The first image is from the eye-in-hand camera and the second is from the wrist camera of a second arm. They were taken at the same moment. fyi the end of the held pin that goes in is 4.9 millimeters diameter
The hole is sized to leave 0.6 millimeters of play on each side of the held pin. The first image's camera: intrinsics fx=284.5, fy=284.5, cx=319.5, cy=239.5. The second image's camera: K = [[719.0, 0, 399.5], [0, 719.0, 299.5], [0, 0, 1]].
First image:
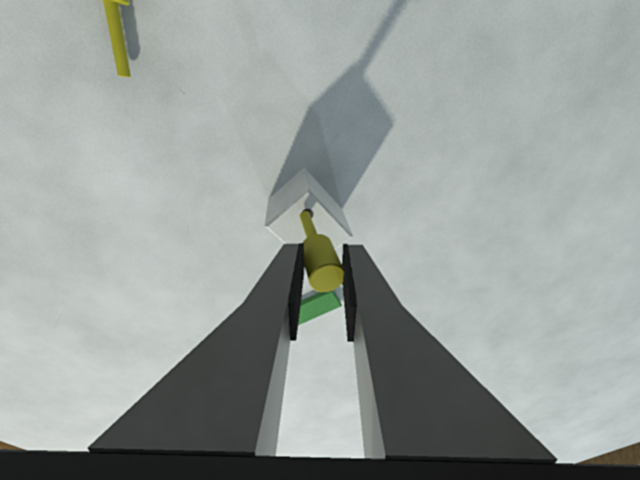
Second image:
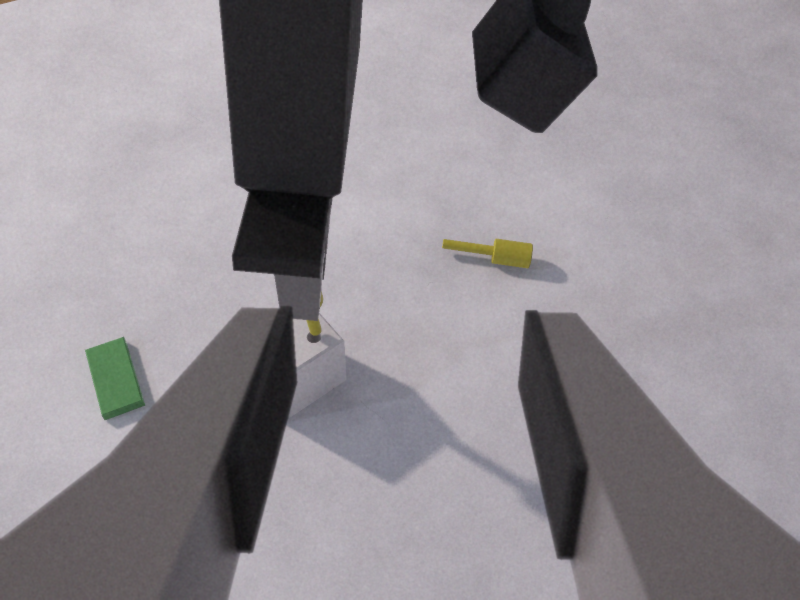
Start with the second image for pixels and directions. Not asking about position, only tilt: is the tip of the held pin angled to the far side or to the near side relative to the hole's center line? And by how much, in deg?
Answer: 6° to the far side
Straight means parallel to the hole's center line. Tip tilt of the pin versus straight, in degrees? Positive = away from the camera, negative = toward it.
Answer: +6°
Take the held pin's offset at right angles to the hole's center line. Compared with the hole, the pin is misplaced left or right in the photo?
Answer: Right
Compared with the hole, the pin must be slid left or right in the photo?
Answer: Left
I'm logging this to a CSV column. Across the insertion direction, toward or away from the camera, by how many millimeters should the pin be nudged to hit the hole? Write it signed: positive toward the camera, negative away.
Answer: 1
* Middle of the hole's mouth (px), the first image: [307, 214]
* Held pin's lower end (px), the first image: [304, 215]
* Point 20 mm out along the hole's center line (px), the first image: [310, 235]
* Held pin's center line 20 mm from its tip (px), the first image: [313, 239]
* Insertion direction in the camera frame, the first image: [-0.10, -0.51, 0.86]
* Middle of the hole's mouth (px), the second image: [314, 336]
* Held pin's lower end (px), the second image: [315, 330]
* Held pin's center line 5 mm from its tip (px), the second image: [314, 325]
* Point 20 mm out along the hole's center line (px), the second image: [310, 309]
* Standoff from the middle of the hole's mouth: 3 mm
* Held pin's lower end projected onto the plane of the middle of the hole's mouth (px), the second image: [316, 333]
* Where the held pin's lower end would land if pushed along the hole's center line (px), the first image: [304, 213]
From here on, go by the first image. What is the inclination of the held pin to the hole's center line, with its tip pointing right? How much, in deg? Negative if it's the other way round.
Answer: -6
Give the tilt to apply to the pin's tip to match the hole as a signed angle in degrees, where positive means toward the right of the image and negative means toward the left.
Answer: +6°
